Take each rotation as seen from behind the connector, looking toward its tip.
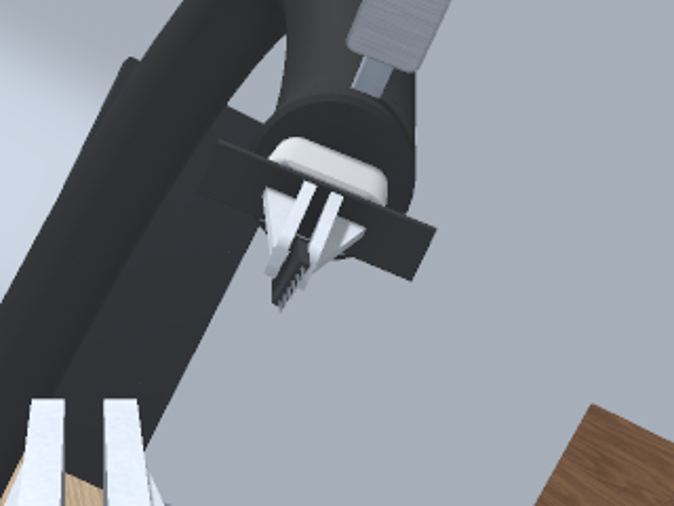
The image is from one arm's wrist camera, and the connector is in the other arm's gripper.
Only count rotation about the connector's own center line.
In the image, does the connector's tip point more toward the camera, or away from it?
toward

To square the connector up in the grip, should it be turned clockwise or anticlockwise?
clockwise

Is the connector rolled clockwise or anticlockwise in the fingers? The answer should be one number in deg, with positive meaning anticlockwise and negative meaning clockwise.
9
